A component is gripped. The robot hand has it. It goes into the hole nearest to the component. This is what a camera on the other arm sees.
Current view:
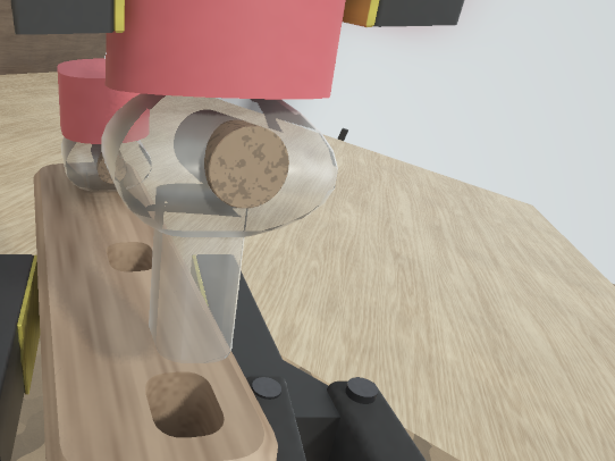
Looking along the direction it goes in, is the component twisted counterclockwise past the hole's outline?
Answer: No.

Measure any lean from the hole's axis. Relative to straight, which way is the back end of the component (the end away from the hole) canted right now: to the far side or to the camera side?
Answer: Far side

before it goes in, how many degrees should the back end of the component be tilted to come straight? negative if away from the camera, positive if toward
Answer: +9°

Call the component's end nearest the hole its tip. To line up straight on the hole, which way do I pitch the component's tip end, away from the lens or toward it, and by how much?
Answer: Away from the lens, 9°
